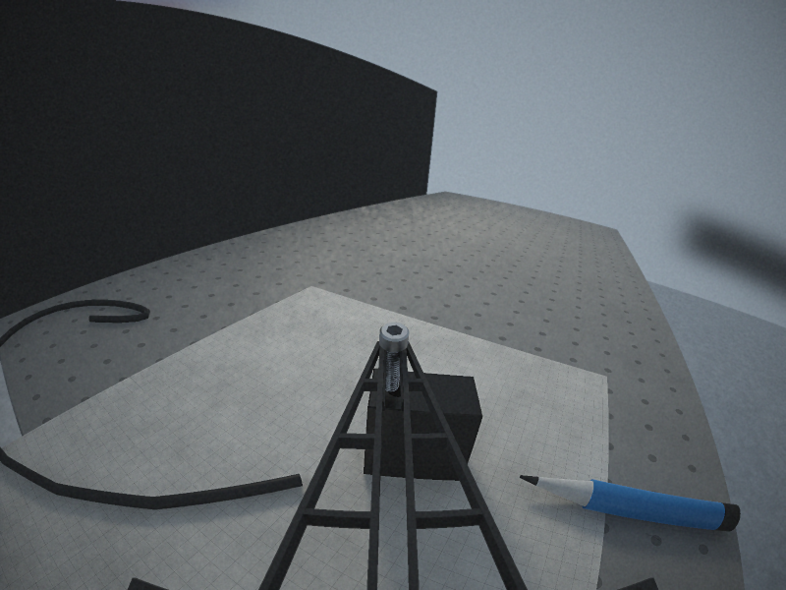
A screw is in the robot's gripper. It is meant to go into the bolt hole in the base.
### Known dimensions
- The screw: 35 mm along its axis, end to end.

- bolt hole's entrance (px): (397, 390)
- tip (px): (390, 386)
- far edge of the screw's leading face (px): (391, 380)
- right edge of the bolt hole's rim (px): (406, 391)
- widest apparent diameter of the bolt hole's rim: 19 px
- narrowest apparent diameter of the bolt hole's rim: 12 px
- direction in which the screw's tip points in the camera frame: [-0.05, 0.82, 0.57]
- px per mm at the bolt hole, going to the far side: 1.3
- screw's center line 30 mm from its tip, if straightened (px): (396, 332)
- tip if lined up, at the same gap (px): (398, 384)
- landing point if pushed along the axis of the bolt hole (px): (389, 392)
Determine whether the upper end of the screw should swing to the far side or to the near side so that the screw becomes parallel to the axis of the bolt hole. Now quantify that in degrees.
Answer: far side, 11°
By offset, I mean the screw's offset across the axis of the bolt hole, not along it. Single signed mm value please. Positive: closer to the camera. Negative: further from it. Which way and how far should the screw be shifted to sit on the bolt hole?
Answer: -1.6
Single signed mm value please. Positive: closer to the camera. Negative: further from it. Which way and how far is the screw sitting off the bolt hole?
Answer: 1.6
